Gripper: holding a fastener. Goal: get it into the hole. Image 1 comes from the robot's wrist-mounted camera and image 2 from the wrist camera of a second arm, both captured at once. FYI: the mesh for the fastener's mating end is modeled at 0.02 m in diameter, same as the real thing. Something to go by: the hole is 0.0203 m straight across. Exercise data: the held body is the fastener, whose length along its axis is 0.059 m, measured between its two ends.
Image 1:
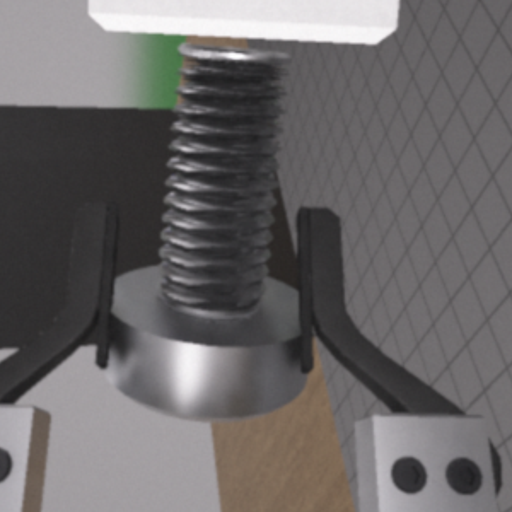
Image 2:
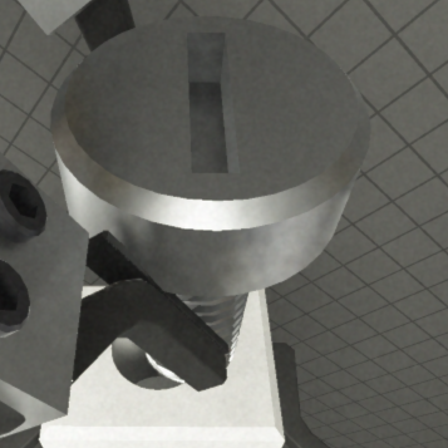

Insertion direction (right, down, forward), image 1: [0.05, -0.98, -0.17]
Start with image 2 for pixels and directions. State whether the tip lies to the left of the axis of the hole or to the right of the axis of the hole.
Right
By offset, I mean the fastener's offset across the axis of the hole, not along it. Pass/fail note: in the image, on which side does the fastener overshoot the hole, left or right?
Right
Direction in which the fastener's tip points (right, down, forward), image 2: [0.01, 0.52, 0.85]
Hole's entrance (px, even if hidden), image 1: (240, 34)
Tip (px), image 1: (235, 49)
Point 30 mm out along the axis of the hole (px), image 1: (230, 215)
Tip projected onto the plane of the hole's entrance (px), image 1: (236, 33)
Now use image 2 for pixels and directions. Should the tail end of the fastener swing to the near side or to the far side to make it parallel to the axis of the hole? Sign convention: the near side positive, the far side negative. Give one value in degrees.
-2.7
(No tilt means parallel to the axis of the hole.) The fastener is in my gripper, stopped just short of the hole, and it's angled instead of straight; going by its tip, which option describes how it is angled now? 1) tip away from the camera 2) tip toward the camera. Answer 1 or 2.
1
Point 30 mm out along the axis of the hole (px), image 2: (157, 255)
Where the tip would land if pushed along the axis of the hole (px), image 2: (188, 350)
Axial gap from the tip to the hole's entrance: 2.6 mm
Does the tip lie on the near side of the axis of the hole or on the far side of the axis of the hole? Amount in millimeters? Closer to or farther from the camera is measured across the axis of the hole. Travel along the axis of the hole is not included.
Near side, 0.2 mm
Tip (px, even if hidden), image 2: (189, 343)
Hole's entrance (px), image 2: (158, 348)
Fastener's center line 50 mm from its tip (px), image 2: (205, 156)
